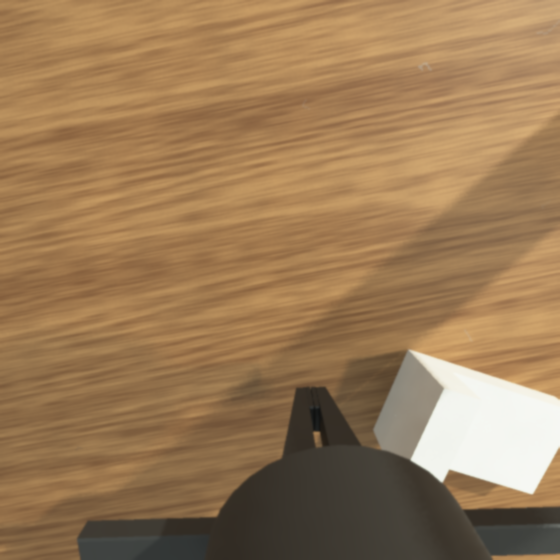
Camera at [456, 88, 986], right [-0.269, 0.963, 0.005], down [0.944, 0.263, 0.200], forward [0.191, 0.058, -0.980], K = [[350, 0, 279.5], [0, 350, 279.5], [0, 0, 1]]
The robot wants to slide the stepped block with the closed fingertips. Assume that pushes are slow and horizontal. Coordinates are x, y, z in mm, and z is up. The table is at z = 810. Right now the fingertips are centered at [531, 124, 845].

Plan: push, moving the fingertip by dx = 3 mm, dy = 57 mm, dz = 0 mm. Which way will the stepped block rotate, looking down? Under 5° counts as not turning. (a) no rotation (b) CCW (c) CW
a

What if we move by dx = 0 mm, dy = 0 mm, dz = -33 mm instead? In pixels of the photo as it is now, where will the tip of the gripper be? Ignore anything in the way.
[305, 364]

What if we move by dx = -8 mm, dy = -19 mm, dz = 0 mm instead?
[272, 371]

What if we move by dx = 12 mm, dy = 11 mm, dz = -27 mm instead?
[319, 396]

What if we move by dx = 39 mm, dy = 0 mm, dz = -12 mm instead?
[285, 454]

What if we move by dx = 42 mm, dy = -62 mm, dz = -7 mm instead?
[158, 434]
